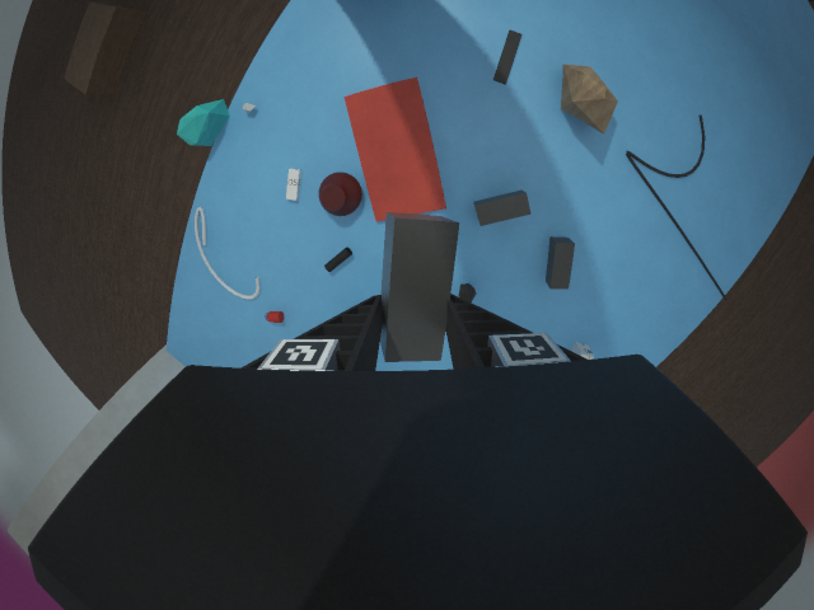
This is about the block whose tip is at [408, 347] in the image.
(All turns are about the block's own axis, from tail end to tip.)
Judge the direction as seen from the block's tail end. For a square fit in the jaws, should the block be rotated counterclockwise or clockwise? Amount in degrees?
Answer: clockwise, 11°
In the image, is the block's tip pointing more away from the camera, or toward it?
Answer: away
